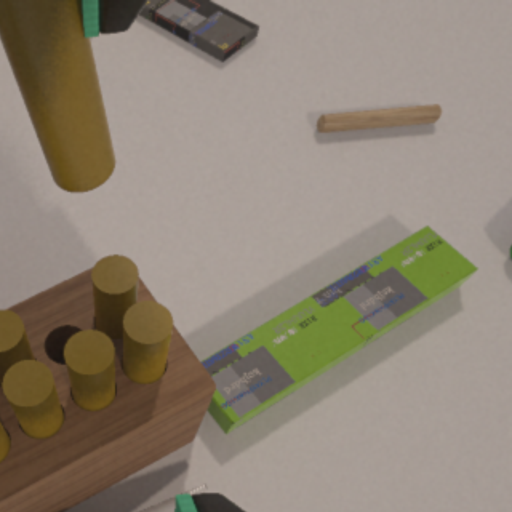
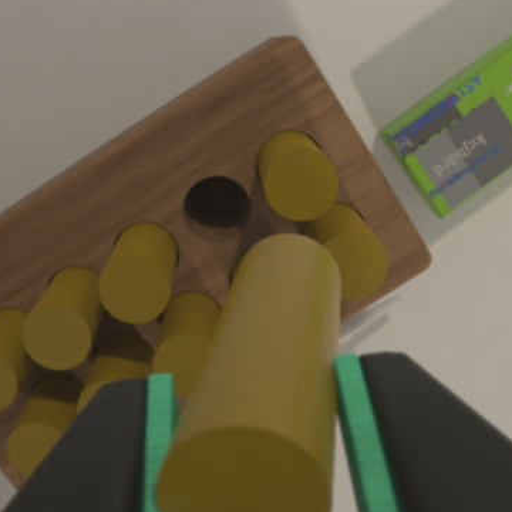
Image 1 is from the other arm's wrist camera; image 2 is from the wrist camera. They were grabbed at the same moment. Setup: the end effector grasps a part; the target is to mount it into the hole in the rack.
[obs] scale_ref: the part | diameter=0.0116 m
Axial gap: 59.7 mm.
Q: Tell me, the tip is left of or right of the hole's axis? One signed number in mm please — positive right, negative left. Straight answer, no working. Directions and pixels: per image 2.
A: 8.1

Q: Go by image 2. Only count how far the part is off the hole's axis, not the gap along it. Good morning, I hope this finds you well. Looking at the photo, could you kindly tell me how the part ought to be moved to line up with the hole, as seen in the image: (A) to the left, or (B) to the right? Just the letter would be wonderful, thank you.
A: A

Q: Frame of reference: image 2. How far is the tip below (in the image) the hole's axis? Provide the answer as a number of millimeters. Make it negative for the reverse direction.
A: -3.9

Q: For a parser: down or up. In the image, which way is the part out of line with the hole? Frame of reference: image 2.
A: up

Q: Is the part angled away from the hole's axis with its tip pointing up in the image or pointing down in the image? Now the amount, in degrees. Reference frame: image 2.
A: up, 3 degrees

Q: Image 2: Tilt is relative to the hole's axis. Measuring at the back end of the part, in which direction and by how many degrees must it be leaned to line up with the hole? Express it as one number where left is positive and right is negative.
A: -9°

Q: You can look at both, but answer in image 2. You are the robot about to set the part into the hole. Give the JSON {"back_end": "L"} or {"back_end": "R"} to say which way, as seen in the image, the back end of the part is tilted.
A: {"back_end": "L"}
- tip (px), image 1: [83, 166]
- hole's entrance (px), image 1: [66, 344]
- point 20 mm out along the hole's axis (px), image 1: [59, 305]
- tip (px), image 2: [288, 283]
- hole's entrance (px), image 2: [217, 209]
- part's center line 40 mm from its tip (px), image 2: [246, 486]
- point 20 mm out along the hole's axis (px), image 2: [216, 235]
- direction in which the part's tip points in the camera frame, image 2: [0.10, -0.22, 0.97]
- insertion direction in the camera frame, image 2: [-0.05, -0.16, 0.99]
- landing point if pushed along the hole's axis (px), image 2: [261, 188]
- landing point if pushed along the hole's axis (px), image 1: [96, 333]

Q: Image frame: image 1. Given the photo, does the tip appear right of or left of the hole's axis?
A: right

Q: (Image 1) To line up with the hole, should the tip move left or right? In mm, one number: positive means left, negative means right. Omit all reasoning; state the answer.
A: 8.7

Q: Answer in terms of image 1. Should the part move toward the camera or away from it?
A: toward
